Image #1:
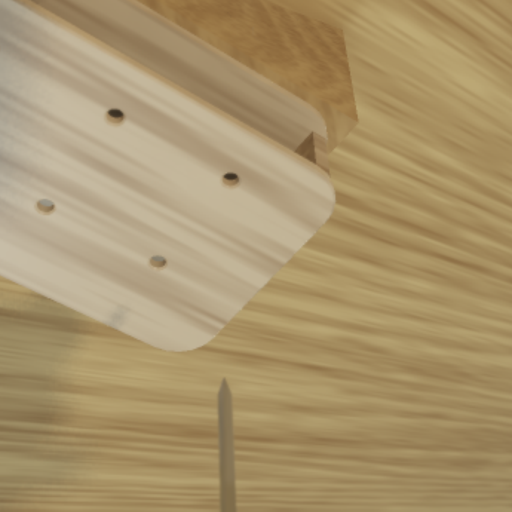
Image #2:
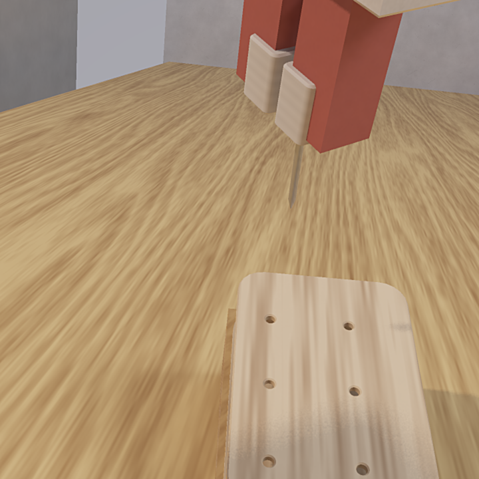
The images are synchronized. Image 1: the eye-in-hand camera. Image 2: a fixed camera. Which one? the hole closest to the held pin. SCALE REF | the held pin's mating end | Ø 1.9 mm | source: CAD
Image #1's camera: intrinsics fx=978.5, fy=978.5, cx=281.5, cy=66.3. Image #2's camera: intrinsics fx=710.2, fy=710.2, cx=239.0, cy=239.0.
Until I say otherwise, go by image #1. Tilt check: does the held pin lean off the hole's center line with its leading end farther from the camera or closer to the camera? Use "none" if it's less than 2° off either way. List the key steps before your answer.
If it were straight, the held pin would be seen about 49° from end-on
It's seen about 50° from end-on
Its back end leans 50 - 49 = 1° farther from the camera, so its leading end points closer to the camera
Final answer: none
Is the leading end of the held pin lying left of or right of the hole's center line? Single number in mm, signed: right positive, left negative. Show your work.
Leading end at (224, 378), hole at (230, 180)
Gap along the axis ≈ 41.7 mm
Pushed straight in, it lands at (227, 180)
Its miss has a component of 3.1 px left
Scale that way ≈ 5.95 px/mm
Offset = 3.1 / 5.95 = 0.5 mm
Final answer: -0.5
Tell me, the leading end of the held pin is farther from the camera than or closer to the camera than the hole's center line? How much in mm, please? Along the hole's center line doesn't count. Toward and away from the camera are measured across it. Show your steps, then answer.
Image #1: leading end at (224, 378), hole at (230, 180)
Image #2: leading end at (290, 208), hole at (270, 318)
Let g be the gap along the axis, d the offset away from image #1's camera, and s the offset to the right in image #1
s ≈ -0.5 mm
In image #1 it looks 25.9 mm out along the axis: 0.62 g + 0.78 d = 25.9
In image #2 it looks 0.3 mm across the axis (right is positive): 0.76 d - 0.65 s = 0.3
Solving: g = 41.8 mm, d = 0.0 mm
Final answer: 0.0 mm
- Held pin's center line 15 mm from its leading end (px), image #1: (227, 478)
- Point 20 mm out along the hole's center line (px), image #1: (229, 263)
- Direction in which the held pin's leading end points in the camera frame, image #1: [-0.07, -0.53, 0.85]
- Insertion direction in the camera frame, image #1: [-0.04, -0.53, 0.85]
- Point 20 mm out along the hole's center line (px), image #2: (278, 269)
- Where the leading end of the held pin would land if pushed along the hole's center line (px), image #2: (271, 320)
